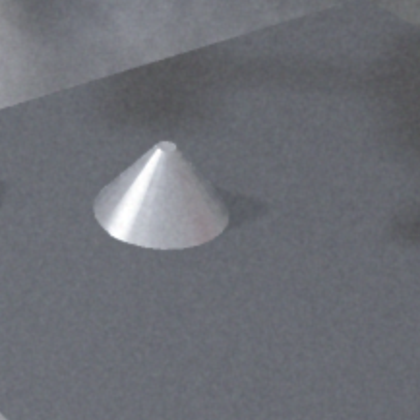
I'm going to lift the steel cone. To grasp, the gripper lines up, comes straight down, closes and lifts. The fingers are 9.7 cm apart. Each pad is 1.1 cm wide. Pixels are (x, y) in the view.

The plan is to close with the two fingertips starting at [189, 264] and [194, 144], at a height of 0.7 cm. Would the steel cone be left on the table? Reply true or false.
true
